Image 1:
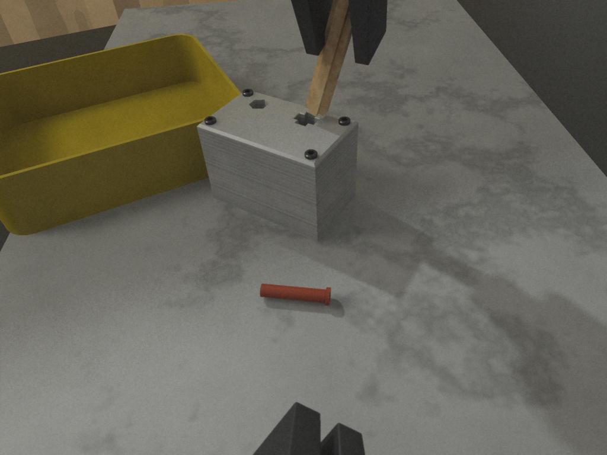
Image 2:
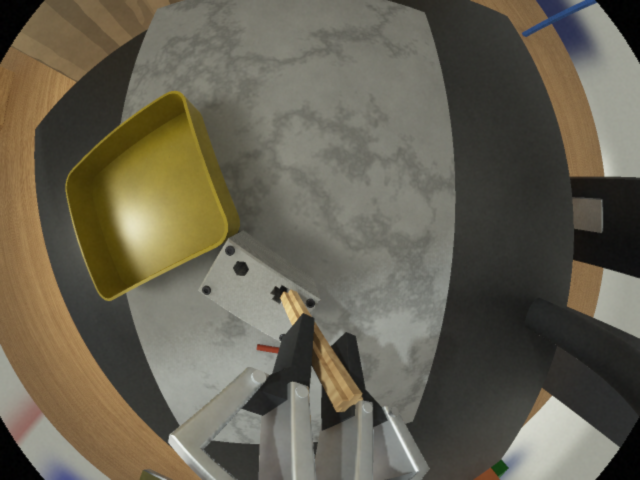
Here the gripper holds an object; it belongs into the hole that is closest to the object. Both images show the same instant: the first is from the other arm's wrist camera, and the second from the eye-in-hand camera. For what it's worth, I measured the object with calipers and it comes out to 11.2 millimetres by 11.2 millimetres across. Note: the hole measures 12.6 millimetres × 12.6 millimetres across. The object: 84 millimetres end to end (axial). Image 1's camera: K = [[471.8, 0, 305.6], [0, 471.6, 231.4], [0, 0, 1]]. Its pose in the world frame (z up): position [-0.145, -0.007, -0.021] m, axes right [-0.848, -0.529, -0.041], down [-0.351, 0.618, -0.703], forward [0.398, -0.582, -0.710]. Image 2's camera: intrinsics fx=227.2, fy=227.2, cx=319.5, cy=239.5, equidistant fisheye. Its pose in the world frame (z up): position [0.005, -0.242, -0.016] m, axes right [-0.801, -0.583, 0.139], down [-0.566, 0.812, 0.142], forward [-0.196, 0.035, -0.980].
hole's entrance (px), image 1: (306, 118)
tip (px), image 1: (316, 109)
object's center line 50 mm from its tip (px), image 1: (341, 21)
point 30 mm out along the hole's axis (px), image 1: (303, 65)
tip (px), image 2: (289, 297)
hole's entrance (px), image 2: (280, 294)
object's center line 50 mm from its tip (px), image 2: (316, 348)
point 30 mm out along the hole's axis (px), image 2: (279, 315)
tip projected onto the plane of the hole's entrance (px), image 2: (289, 294)
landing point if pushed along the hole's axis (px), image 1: (316, 117)

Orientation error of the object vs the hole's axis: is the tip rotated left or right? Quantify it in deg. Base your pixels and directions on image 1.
left, 14°

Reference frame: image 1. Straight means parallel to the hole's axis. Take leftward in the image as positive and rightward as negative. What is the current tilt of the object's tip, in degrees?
14°

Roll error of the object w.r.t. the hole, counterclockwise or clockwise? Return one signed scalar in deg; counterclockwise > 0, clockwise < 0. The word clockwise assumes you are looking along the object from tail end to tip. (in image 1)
5

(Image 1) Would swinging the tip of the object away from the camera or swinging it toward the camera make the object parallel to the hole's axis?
toward
